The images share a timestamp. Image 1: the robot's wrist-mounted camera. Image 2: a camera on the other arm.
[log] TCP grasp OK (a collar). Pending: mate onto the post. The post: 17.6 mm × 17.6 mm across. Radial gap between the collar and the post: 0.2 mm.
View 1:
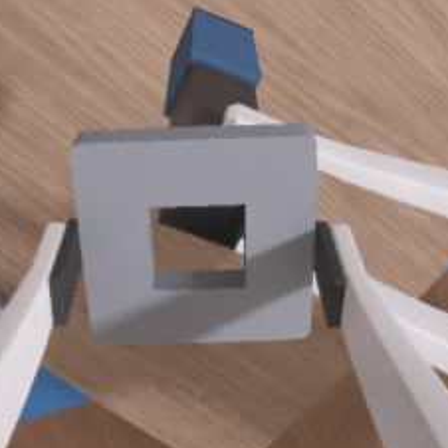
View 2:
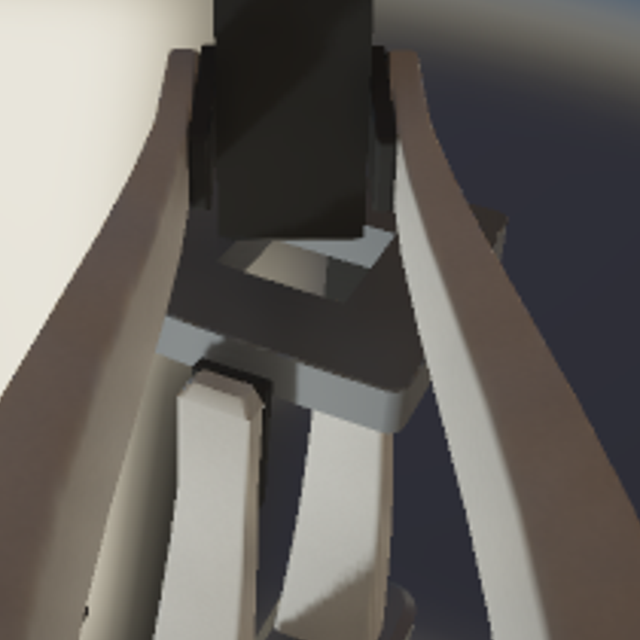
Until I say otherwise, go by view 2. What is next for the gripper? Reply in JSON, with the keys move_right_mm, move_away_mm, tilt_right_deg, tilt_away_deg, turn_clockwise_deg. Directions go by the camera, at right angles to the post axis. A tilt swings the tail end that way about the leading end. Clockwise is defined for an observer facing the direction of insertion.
{"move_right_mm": -2.2, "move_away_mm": -2.3, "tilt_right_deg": 3, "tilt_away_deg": 0, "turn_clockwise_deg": 25}
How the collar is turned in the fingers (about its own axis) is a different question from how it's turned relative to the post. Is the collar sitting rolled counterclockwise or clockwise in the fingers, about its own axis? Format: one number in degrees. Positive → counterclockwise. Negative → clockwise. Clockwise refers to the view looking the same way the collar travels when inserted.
2.4
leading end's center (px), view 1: (197, 231)
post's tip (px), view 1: (213, 207)
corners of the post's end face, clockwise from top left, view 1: (194, 165), (260, 190), (231, 246), (166, 223)
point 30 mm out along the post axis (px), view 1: (213, 295)
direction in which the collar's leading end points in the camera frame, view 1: [0.03, -0.38, 0.93]
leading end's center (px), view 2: (308, 248)
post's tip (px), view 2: (291, 210)
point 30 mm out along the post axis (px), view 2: (289, 387)
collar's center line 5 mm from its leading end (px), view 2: (306, 278)
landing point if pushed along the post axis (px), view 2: (309, 201)
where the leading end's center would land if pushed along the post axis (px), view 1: (198, 212)
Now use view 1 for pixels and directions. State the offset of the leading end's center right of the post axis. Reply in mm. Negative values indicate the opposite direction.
-3
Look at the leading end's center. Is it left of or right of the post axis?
left
